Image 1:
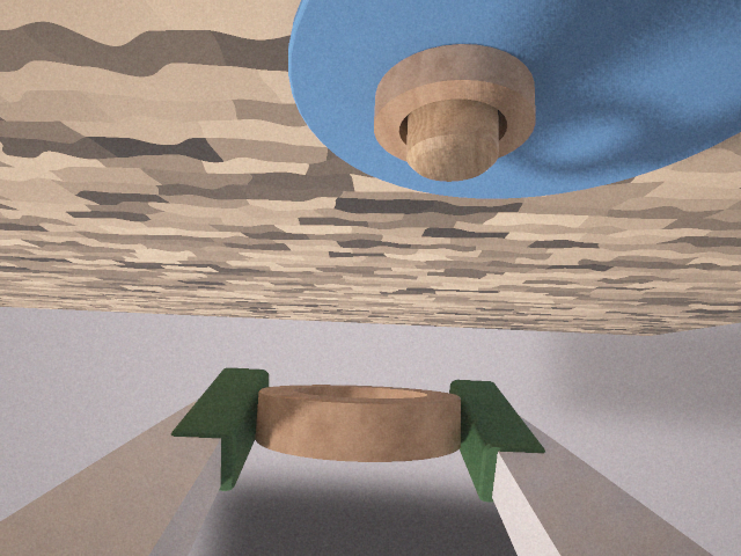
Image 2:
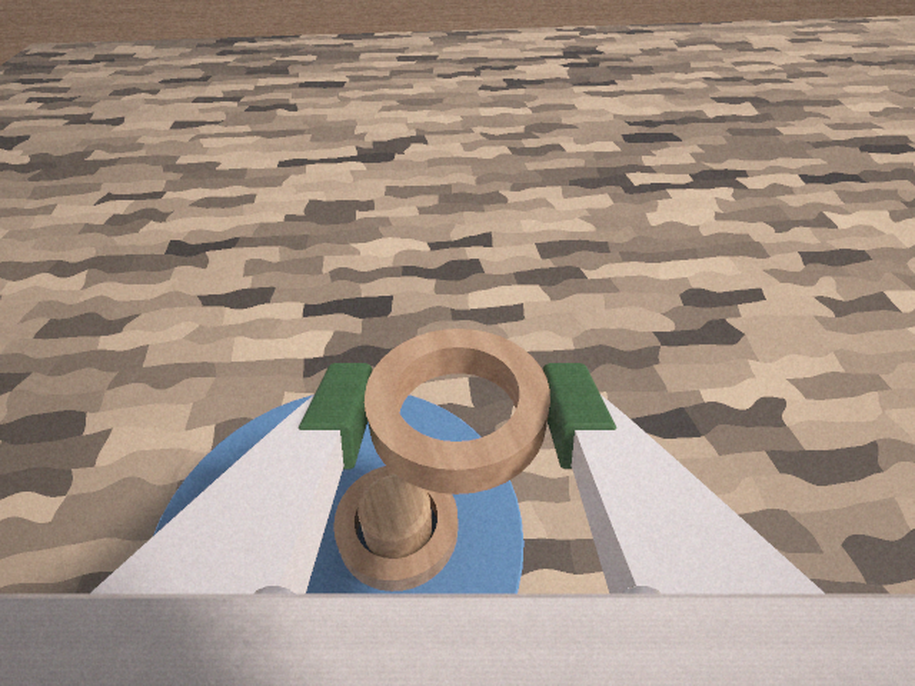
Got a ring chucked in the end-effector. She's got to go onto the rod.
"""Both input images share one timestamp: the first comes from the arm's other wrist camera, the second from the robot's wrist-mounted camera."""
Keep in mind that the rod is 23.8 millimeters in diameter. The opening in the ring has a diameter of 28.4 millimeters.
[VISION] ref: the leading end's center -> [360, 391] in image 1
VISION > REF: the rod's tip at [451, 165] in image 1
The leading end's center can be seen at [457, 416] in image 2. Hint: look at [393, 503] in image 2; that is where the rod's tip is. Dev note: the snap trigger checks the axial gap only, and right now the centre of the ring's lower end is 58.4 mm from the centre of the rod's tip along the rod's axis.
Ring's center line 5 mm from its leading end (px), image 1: [359, 416]
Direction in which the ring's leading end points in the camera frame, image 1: [0.04, -0.98, 0.18]
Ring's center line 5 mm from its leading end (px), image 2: [457, 403]
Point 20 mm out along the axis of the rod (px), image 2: [388, 470]
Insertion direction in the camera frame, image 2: [0.00, 0.70, 0.71]
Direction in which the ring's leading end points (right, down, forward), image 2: [0.02, 0.73, 0.69]
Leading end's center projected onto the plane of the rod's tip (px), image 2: [457, 528]
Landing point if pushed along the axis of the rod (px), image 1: [373, 142]

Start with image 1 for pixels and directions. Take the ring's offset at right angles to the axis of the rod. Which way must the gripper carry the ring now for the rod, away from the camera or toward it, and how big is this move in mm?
Away from the camera, 11.3 mm.

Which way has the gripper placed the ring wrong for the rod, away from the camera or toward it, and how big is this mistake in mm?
Toward the camera, 11.3 mm.

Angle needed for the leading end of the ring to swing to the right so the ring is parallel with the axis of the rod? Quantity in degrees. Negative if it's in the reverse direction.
0.7

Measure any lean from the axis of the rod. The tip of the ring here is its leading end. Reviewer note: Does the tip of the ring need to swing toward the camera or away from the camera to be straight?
The tip needs to swing 2.0° away from the camera.

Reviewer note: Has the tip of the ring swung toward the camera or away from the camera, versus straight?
The tip has swung 2.0° toward the camera.

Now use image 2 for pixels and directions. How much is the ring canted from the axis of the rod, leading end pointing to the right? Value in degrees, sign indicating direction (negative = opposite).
0.7
